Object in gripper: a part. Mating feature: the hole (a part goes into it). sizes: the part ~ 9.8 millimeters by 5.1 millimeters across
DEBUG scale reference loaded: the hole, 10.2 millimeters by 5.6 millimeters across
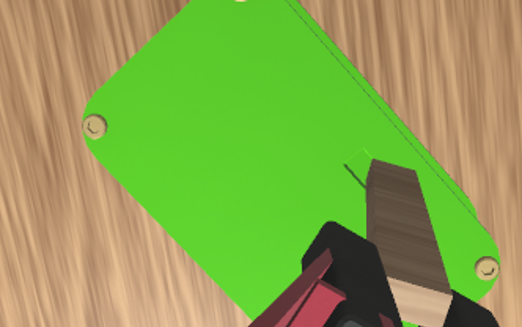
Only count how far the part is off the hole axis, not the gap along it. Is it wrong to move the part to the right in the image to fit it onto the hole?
Yes

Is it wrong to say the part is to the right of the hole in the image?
No

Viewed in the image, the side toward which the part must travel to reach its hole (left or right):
Left

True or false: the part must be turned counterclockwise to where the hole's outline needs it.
False

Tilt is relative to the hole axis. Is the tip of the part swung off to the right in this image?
Yes.

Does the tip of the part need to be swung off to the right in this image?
No.

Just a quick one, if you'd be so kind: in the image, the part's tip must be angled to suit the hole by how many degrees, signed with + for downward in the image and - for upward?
-3°

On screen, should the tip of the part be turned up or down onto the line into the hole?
up

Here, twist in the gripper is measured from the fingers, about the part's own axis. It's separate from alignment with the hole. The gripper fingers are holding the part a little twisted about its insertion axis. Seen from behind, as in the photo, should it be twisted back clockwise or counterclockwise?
Clockwise

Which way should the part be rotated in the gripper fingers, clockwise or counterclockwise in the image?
Clockwise

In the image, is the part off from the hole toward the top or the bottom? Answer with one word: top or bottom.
top

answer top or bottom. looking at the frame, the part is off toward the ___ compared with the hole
top
